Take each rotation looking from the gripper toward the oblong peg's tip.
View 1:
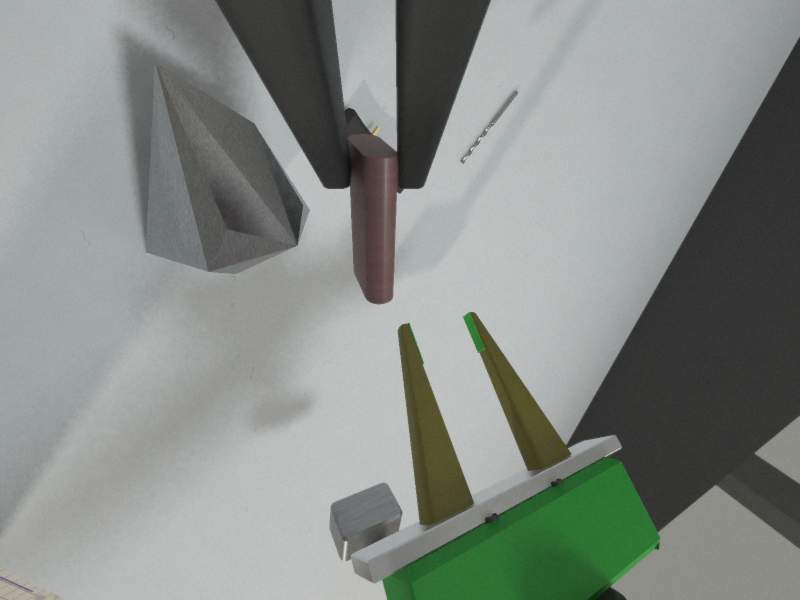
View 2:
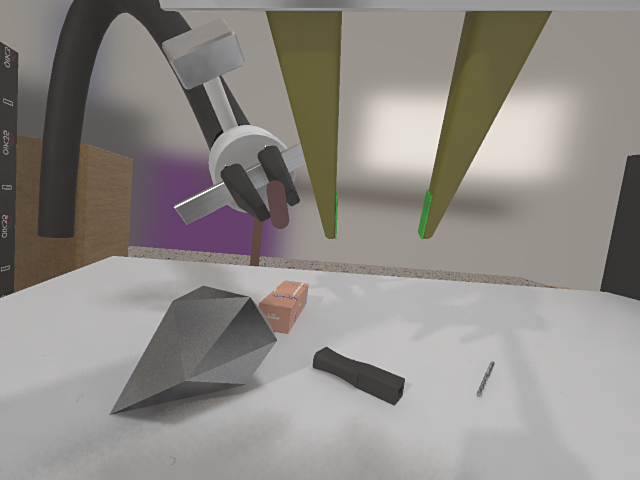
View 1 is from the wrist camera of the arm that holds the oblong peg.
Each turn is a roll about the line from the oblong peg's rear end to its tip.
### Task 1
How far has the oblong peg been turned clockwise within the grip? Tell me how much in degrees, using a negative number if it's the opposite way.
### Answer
-19

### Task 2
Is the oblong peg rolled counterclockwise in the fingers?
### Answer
yes
